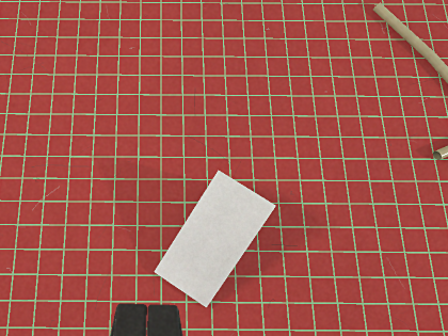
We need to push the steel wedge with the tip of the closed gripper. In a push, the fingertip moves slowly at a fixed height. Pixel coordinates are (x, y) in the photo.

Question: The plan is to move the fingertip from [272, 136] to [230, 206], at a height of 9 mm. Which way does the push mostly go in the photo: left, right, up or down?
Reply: down

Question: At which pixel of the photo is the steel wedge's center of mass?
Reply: [218, 228]

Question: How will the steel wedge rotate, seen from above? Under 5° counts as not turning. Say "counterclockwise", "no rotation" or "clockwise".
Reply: no rotation
